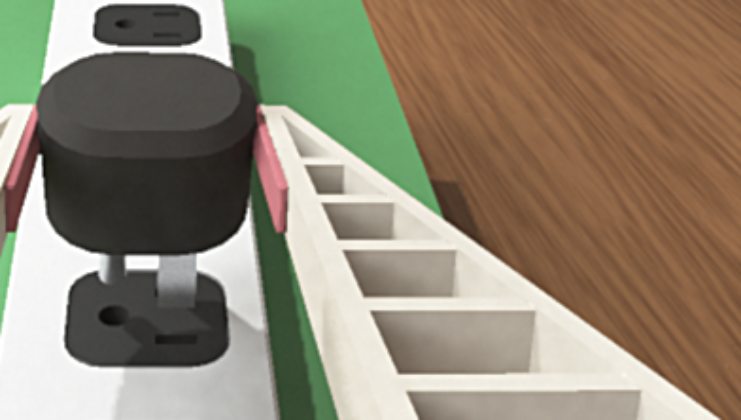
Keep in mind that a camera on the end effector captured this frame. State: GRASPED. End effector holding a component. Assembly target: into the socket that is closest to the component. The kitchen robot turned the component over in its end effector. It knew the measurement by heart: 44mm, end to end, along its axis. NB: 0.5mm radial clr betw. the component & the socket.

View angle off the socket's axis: 49 deg
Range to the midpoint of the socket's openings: 20.5 cm
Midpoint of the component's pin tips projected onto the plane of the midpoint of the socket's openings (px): (146, 310)
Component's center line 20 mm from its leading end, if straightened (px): (146, 181)
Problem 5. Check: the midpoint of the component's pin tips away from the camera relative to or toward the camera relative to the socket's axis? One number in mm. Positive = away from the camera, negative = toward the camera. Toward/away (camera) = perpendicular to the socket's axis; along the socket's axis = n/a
+1
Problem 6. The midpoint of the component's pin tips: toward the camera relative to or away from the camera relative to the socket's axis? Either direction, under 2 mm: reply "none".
none
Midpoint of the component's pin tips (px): (146, 276)
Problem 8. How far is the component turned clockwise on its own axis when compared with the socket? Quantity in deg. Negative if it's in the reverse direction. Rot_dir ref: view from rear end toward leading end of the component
0
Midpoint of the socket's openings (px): (146, 315)
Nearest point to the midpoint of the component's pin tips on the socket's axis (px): (147, 280)
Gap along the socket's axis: 8 mm
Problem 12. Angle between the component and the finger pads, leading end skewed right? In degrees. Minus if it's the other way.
0
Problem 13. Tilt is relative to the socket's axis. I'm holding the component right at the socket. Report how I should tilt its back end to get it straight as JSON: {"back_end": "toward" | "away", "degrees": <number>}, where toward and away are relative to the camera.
{"back_end": "away", "degrees": 12}
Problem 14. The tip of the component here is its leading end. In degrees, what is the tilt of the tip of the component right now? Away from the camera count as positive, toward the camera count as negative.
+12°
